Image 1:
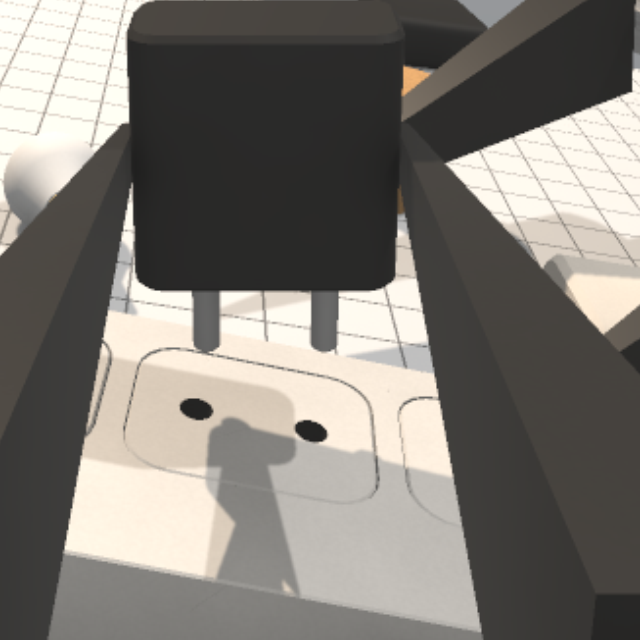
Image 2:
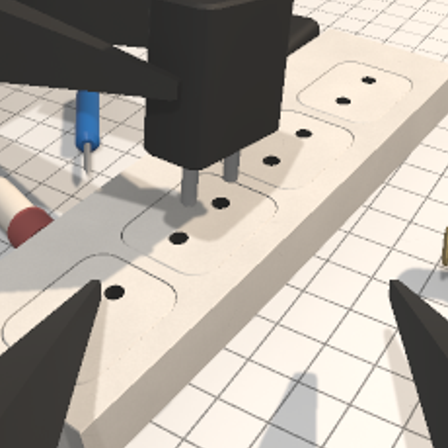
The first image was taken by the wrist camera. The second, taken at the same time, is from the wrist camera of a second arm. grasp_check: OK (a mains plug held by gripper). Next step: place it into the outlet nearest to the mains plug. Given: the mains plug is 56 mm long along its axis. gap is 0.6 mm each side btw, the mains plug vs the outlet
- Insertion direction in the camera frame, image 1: [-0.20, 0.93, 0.31]
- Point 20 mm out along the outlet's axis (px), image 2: (195, 161)
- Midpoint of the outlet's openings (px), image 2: (200, 220)
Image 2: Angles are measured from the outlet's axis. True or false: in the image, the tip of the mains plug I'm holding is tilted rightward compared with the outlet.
False
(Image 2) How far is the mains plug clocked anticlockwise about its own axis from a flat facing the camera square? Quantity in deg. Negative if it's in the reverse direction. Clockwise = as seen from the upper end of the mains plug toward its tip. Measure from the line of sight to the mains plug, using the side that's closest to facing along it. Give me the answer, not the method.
-34
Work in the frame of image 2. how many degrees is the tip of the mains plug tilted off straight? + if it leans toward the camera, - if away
+9°
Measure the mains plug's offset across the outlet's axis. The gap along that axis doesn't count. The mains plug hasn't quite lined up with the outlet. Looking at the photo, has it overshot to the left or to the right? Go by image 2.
It has overshot to the right.
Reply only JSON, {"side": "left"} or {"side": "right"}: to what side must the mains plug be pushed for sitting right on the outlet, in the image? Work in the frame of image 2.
{"side": "left"}
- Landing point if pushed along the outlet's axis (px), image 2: (212, 224)
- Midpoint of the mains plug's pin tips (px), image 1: (265, 346)
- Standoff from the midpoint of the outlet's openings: 11.4 mm
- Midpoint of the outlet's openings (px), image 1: (253, 420)
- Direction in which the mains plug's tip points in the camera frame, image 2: [-0.09, 0.86, 0.50]
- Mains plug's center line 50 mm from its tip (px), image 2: (224, 10)
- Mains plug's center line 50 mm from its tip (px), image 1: (265, 54)
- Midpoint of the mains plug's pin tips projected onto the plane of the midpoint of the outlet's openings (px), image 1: (251, 404)
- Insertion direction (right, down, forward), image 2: [0.02, 0.77, 0.64]
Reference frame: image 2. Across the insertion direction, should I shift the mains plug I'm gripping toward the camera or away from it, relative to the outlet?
I should shift it away from the camera.
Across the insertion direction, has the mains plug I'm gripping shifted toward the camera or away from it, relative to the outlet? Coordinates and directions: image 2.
It has shifted toward the camera.
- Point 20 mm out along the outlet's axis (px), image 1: (279, 314)
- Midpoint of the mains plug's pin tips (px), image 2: (209, 191)
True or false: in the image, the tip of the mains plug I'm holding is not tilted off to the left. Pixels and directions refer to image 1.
True
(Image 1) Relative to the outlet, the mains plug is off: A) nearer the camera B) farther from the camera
B
